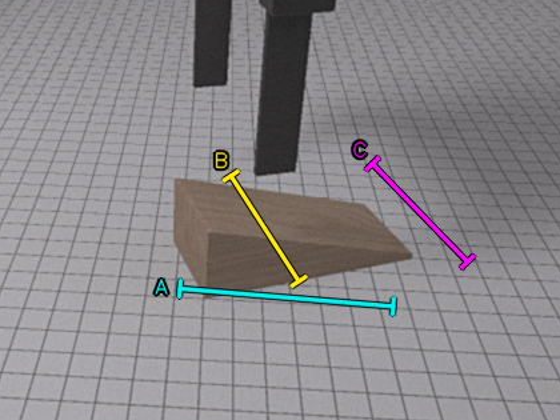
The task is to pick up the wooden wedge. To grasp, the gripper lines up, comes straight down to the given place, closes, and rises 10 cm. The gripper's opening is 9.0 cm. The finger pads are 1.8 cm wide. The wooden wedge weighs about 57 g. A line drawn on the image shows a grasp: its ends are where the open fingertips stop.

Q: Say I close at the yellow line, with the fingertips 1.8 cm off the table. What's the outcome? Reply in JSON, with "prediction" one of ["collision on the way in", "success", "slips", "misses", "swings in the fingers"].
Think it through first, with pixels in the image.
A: Open fingertips: [230, 175] and [298, 281]
Way in: clear.
The fingers overlap it by 1.0 cm from their tips.
Width at the pads: 4.6 cm
Once gripped, the pads press on it head-on.
Weight: about 57 g
Center of mass: [264, 234], 0.2 cm horizontally from the middle of where it's gripped
The pads can hold that.
Answer: {"prediction": "success"}
